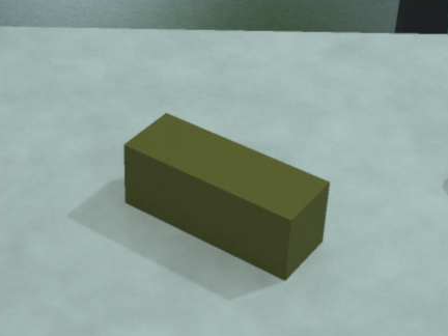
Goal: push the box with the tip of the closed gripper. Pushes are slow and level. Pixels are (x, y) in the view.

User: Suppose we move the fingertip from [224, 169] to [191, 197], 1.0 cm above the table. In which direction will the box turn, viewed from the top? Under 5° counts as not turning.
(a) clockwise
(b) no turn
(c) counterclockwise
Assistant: c
